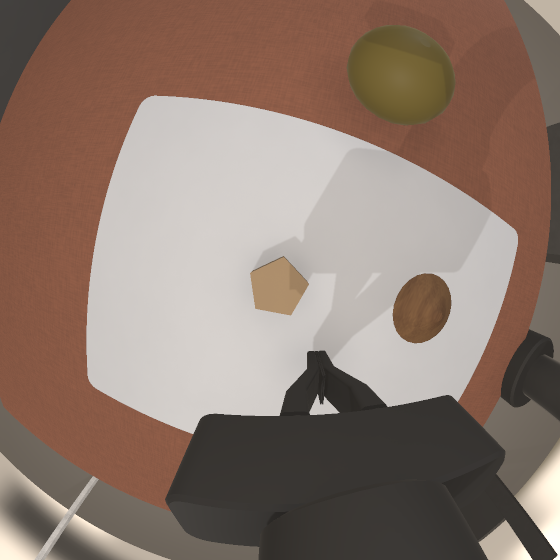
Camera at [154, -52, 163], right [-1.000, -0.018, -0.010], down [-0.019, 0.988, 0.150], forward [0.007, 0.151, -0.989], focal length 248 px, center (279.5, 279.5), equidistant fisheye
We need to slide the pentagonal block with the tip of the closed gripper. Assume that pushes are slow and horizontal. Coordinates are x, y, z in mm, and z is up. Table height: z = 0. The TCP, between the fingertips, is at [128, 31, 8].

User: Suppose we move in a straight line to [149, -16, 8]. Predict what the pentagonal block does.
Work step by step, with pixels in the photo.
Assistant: The push goes from [316, 364] to [288, 299].
In the photo, it goes mostly up.
The center of mass is at [278, 286].
The push's line passes through the center of mass.
Pushing up, through the center of mass, slides it with almost no turn.
Answer: It slides along with almost no turn.

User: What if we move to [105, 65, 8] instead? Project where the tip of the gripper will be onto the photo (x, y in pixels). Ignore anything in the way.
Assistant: [342, 401]

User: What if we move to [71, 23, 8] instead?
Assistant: [393, 351]

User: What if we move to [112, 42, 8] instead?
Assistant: [337, 376]
